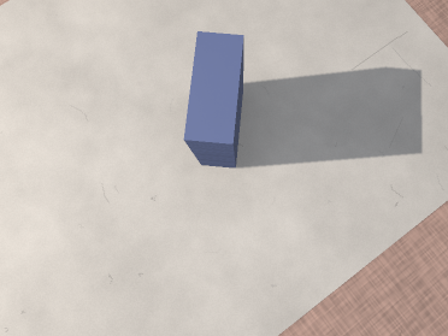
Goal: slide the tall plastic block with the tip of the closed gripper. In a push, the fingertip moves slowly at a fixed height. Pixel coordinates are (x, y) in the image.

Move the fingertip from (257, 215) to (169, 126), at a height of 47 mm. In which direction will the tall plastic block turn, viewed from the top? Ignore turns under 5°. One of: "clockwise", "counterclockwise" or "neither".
clockwise
